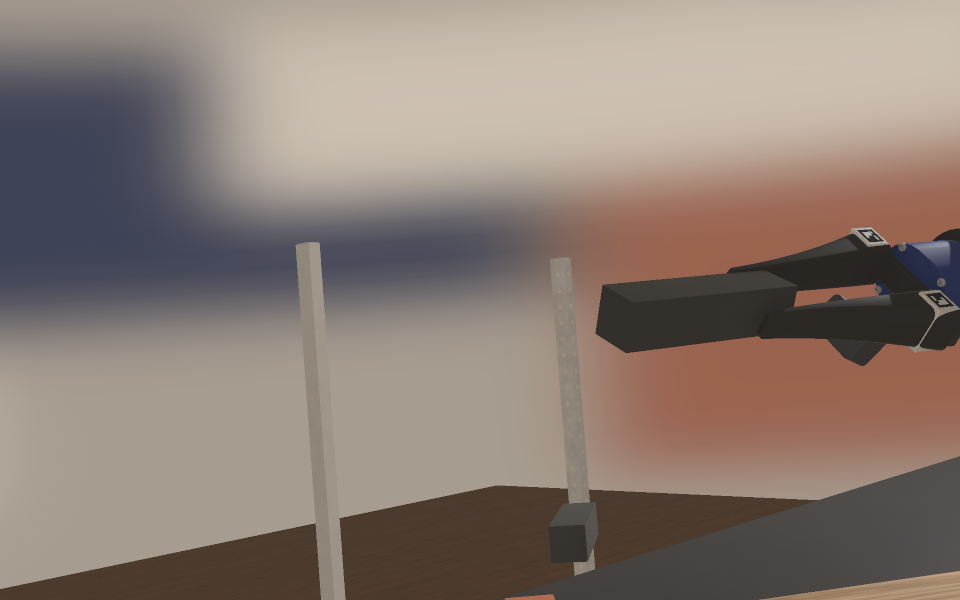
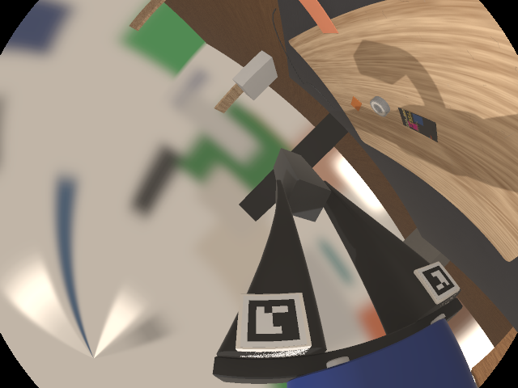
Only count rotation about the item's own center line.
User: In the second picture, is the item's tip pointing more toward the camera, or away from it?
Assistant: Away

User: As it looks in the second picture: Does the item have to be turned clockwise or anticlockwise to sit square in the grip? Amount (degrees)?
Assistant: Anticlockwise, 19°
